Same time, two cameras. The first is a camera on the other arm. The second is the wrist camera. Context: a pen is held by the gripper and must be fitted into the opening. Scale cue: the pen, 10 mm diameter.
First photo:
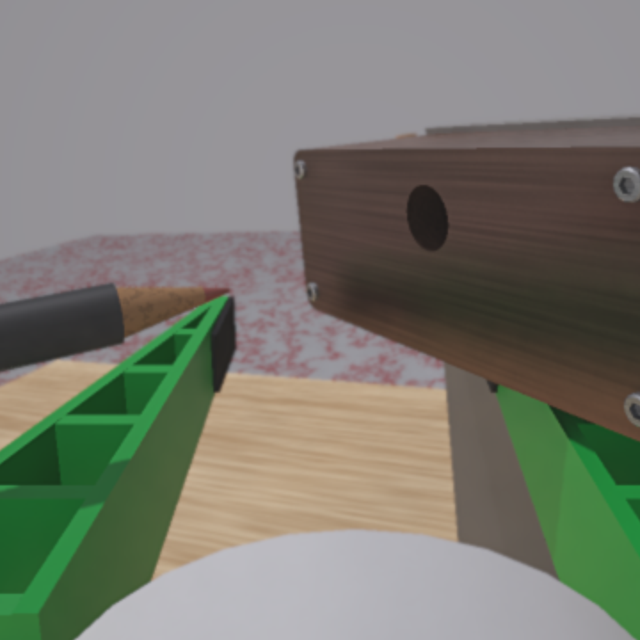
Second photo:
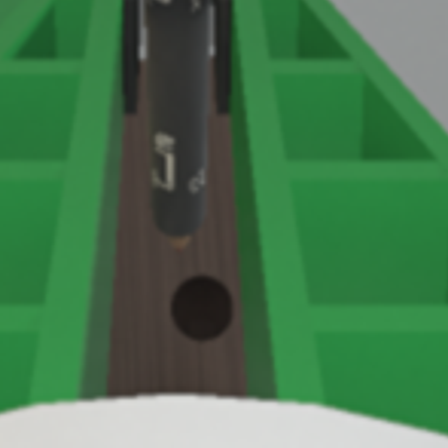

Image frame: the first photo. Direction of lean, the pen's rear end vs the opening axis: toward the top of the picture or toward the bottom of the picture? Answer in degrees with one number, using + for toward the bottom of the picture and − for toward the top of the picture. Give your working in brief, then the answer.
Leading end at (229, 289)
30 mm back along its center line: (40, 329)
If it were straight, that would be at (41, 331)
The difference has a component of 1.9 px toward the top of the picture
At about 6.63 px/mm, that's 1.9 / 6.63 = 0.3 mm
Its rear end leans asin(0.3 / 30) = 1° that way, so its leading end points toward the bottom of the picture
=> -1

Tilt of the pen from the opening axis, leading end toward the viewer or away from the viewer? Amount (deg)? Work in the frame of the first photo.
Toward, 3°

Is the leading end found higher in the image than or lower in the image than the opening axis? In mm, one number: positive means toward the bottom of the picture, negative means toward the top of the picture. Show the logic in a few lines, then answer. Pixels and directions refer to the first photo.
Leading end at (229, 289), opening at (426, 218)
Gap along the axis ≈ 45.0 mm
Pushed straight in, it lands at (434, 244)
Its miss has a component of 27.3 px toward the bottom of the picture
Scale that way ≈ 4.85 px/mm
Offset = 27.3 / 4.85 = 5.6 mm
=> +5.6
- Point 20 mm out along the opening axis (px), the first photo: (344, 234)
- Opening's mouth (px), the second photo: (202, 307)
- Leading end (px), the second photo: (178, 249)
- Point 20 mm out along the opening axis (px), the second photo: (203, 279)
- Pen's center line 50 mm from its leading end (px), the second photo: (177, 137)
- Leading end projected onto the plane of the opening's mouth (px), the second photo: (178, 317)
